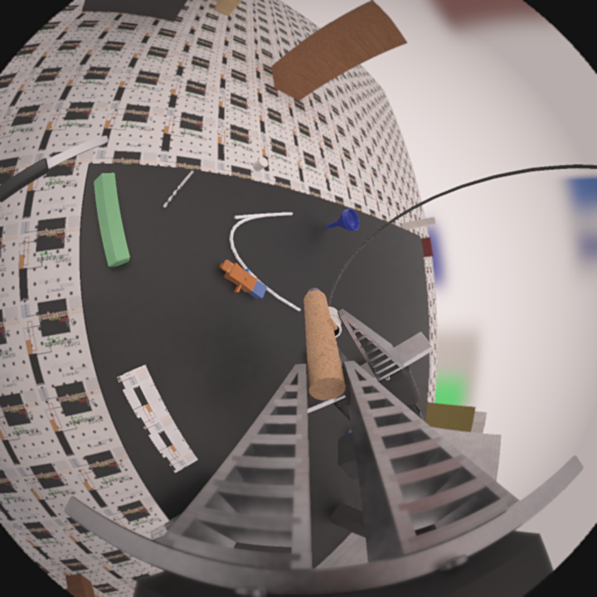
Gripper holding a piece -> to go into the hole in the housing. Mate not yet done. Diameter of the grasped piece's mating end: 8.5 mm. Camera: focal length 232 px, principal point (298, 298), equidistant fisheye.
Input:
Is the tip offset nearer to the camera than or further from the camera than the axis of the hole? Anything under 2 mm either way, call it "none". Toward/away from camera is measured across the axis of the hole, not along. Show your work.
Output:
Tip at (313, 292), hole at (332, 331)
Gap along the axis ≈ 0.7 mm
Pushed straight in, it lands at (313, 292)
Its miss has a component of 42.2 px nearer to the camera
Scale that way ≈ 1.36 px/mm
Offset = 42.2 / 1.36 = 31.0 mm
Final answer: Nearer
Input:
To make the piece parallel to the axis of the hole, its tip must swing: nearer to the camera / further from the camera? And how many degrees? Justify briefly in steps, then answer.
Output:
Tip at (313, 292)
50 mm back along its center line: (321, 343)
If it were straight, that would be at (320, 332)
The difference has a component of 11.5 px further from the camera
At about 1.91 px/mm, that's 11.5 / 1.91 = 6.0 mm
Its rear end leans asin(6.0 / 50) = 7° that way, so its tip points nearer to the camera
Final answer: Further, 7°
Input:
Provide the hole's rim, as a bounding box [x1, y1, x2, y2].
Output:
[326, 325, 339, 336]
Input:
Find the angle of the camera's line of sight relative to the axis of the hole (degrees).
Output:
31°
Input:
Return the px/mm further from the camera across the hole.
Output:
1.2
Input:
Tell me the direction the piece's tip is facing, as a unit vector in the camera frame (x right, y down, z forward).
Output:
[-0.01, -0.48, 0.88]
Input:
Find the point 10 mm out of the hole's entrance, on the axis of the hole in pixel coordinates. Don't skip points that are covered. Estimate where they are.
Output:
(334, 338)
